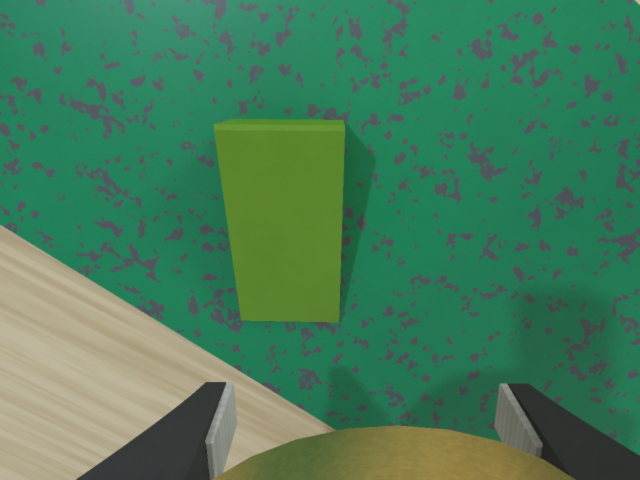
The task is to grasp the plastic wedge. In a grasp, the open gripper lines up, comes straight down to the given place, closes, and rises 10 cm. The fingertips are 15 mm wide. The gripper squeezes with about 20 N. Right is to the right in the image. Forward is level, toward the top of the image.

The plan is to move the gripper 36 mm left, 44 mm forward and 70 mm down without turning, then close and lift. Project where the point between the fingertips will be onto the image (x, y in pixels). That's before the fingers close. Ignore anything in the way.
(269, 202)

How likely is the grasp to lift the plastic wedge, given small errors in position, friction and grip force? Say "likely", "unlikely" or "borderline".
likely
